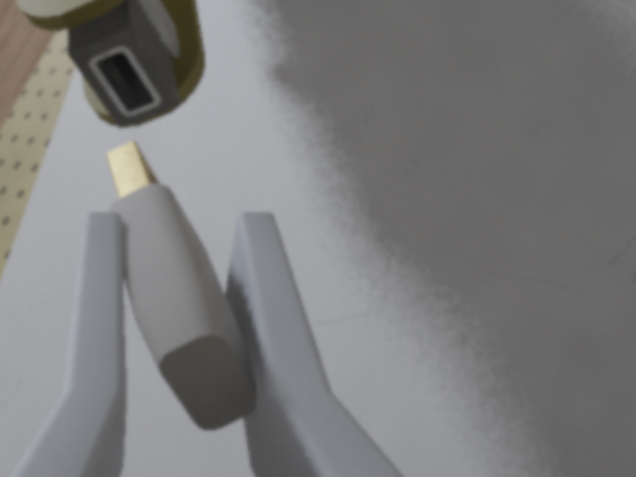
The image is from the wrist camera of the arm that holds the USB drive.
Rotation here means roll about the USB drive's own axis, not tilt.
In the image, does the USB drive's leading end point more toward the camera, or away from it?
Away

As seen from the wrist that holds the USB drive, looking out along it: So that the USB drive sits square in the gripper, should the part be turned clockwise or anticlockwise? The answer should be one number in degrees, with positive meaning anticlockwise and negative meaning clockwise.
-26
